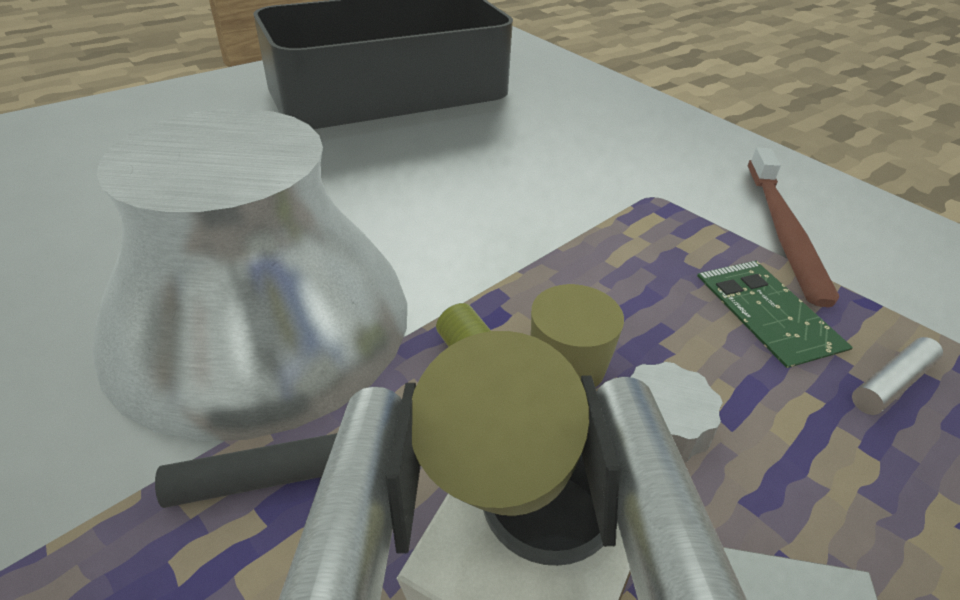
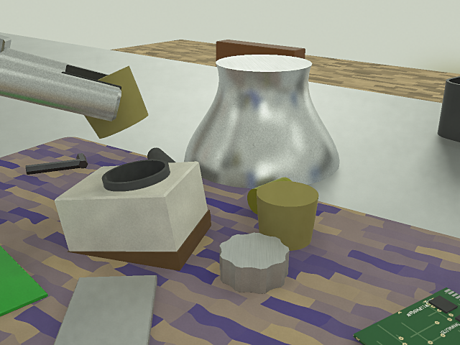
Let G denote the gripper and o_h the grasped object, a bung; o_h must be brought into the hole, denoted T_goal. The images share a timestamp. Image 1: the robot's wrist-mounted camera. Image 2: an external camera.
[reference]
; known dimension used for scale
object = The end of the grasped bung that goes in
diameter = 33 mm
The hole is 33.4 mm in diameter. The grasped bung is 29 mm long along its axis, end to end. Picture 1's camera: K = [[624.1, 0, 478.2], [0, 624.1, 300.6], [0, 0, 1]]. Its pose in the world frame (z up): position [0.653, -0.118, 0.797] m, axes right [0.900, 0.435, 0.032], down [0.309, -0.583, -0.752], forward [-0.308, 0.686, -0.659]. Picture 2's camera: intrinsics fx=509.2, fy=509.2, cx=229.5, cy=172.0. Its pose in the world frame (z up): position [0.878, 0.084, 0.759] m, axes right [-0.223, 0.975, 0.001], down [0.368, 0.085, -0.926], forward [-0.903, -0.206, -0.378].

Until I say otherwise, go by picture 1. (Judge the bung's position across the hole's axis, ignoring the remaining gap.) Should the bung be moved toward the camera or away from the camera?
away from the camera

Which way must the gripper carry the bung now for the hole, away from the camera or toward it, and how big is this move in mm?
Away from the camera, 1.8 mm.

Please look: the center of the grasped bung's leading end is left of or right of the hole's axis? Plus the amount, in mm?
10.4 mm left

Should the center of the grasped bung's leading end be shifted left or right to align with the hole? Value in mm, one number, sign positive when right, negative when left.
10.4

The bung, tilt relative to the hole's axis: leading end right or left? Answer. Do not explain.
right

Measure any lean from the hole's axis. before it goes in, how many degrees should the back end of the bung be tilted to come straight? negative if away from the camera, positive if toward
-15°

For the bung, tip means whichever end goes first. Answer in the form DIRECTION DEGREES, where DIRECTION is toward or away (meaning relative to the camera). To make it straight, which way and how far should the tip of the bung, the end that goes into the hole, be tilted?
toward 15

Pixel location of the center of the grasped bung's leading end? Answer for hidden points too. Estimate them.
x=510, y=447

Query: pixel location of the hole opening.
x=551, y=486

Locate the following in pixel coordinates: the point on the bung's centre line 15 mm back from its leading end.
x=504, y=431

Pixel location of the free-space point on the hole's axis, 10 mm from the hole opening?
x=553, y=469

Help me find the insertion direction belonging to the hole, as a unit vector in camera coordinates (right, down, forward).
[0.05, 0.65, 0.76]

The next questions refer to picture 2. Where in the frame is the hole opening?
x=135, y=170

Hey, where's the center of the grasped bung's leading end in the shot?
x=124, y=126

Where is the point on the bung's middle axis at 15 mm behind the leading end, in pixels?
x=111, y=101

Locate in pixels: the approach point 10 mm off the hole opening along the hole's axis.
x=131, y=153

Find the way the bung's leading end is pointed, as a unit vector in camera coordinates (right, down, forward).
[0.40, 0.87, 0.27]

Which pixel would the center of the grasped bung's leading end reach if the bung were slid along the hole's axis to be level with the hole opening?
x=133, y=165

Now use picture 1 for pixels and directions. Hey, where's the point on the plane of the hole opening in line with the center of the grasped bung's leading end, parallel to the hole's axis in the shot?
x=511, y=490
